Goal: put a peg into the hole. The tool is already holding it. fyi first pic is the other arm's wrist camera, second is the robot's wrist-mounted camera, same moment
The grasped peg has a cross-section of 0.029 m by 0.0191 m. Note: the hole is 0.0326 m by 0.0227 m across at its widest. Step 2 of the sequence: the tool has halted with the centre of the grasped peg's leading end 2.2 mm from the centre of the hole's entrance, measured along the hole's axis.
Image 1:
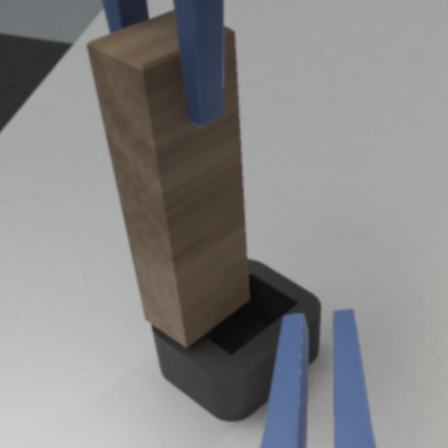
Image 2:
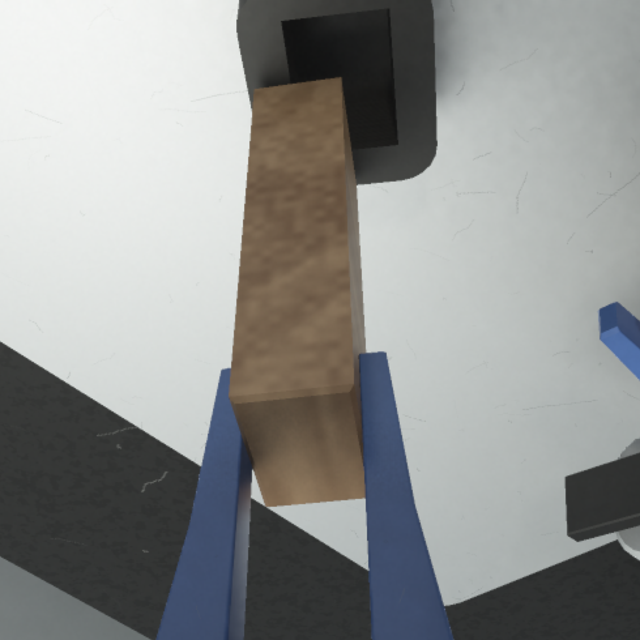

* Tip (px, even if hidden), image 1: (198, 311)
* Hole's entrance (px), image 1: (242, 312)
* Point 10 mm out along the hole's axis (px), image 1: (240, 290)
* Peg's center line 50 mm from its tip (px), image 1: (181, 183)
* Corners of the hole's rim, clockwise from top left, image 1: (182, 321), (251, 273), (299, 303), (231, 355)
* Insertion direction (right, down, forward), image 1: [-0.05, 0.69, 0.73]
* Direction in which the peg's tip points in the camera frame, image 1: [-0.05, 0.69, 0.73]
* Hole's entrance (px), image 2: (342, 86)
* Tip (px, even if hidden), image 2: (307, 139)
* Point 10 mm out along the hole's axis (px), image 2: (344, 110)
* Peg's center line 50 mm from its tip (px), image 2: (307, 283)
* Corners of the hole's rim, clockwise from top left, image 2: (280, 20), (389, 8), (398, 145), (301, 155)
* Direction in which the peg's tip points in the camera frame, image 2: [-0.01, -0.74, 0.67]
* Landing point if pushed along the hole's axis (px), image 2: (308, 133)
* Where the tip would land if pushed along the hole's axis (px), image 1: (199, 315)

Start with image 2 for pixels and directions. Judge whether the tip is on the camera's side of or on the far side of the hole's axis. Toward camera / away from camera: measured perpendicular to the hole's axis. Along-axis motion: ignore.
Far side

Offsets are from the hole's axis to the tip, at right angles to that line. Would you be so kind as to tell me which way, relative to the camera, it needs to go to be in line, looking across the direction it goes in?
Toward the camera

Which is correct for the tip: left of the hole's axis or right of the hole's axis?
Left

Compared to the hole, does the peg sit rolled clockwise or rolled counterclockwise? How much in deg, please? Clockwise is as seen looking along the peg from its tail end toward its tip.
Counterclockwise, 2°

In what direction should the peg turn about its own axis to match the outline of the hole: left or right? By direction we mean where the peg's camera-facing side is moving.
Right
